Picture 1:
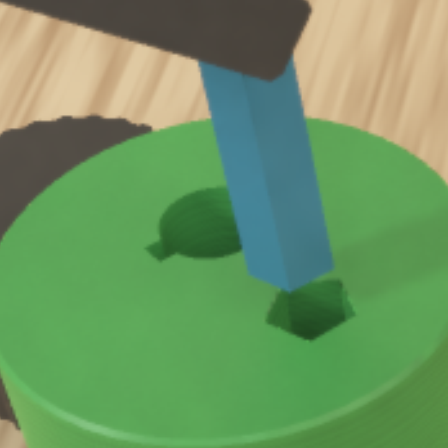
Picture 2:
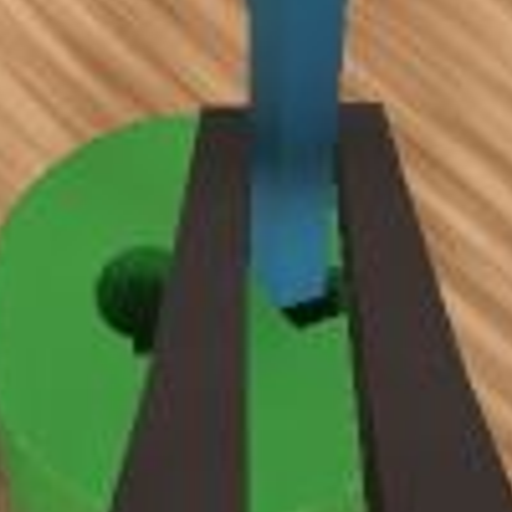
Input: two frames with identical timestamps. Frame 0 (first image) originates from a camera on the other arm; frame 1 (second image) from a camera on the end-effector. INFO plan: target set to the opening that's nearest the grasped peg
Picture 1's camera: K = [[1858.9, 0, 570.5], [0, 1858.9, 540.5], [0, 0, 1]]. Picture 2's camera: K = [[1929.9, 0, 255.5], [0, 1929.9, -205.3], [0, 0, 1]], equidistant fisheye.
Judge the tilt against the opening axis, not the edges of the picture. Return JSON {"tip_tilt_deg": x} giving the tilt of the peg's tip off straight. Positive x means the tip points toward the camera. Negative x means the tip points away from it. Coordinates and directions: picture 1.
{"tip_tilt_deg": 2}

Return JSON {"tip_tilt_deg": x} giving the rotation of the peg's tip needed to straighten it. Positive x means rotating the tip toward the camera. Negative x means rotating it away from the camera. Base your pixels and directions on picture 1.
{"tip_tilt_deg": -2}

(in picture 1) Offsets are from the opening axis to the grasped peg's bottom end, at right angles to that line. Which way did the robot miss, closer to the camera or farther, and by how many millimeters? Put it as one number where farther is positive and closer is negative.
+2.0 mm

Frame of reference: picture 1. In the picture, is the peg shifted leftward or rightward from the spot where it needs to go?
It's shifted leftward.

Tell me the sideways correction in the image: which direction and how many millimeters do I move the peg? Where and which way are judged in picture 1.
Right, 1.0 mm
